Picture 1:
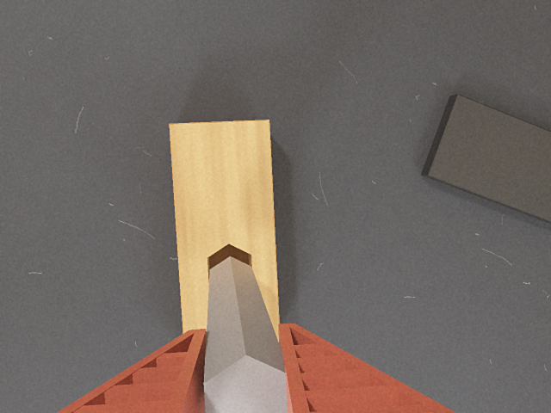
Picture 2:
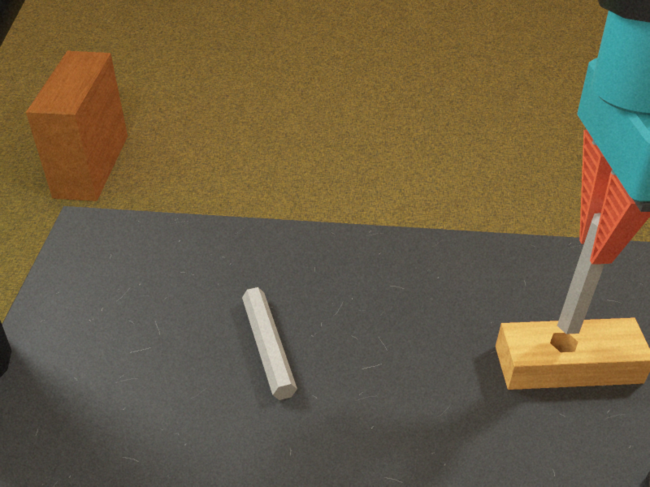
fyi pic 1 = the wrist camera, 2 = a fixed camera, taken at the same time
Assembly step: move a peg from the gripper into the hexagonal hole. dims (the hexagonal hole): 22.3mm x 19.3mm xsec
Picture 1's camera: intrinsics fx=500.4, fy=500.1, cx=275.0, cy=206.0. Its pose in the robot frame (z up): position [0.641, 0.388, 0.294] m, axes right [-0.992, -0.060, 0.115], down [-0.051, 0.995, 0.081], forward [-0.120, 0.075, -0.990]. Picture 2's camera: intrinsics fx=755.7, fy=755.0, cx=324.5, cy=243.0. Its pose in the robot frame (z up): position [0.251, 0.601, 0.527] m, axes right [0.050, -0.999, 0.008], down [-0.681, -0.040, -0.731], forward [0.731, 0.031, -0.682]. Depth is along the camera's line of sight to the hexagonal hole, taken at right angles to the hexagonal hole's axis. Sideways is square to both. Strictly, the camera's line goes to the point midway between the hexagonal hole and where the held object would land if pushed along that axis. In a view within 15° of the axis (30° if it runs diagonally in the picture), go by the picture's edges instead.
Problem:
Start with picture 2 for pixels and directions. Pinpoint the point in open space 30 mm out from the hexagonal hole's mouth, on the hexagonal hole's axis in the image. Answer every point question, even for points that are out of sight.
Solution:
[573, 316]
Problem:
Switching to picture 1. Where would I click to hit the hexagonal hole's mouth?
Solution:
[230, 268]
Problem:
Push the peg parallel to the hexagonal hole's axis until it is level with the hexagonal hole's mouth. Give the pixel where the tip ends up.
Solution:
[230, 269]
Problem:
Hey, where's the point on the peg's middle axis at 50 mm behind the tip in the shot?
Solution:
[236, 317]
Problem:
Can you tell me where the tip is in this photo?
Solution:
[231, 279]
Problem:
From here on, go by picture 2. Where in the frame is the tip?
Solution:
[569, 325]
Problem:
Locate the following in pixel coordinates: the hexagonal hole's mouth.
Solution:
[564, 342]
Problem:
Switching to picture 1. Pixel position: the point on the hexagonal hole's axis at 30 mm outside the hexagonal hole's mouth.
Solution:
[232, 284]
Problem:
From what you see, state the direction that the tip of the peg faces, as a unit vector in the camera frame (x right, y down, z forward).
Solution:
[-0.12, -0.08, 0.99]
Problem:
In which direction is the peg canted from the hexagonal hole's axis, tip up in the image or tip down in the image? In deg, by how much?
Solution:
0°
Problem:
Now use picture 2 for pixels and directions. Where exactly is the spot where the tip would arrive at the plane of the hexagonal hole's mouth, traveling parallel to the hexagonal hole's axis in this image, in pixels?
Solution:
[563, 342]
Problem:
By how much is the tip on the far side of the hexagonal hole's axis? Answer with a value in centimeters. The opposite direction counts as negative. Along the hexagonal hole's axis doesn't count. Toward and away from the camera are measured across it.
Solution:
-0.02
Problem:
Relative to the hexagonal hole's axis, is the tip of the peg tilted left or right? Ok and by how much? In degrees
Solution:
0°
